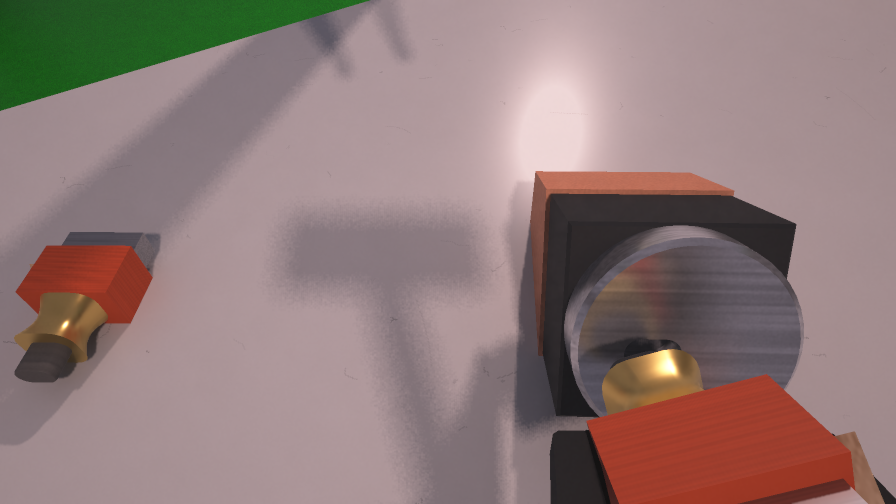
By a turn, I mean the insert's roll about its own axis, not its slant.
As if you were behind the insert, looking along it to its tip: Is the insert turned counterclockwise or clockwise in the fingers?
counterclockwise
